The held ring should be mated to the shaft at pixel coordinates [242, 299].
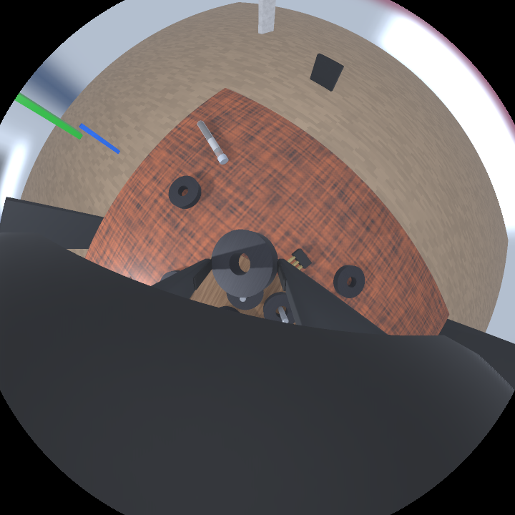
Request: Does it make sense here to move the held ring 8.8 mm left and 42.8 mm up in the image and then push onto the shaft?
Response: No. That move goes the wrong way. Tilt the held ring's back end 21° right, pivoting on its leading end. Shift the held ring 8.8 mm left and 42.8 mm down in the image. Then slide it straight on.
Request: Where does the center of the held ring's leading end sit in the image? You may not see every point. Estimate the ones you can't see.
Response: [248, 262]
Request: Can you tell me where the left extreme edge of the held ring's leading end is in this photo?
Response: [221, 261]
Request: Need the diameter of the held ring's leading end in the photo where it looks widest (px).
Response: 61 px
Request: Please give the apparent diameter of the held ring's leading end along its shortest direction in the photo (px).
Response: 56 px
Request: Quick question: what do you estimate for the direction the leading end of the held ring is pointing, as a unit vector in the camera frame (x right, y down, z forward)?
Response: [0.36, -0.04, 0.93]
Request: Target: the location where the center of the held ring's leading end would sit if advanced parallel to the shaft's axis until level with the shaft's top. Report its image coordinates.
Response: [250, 259]
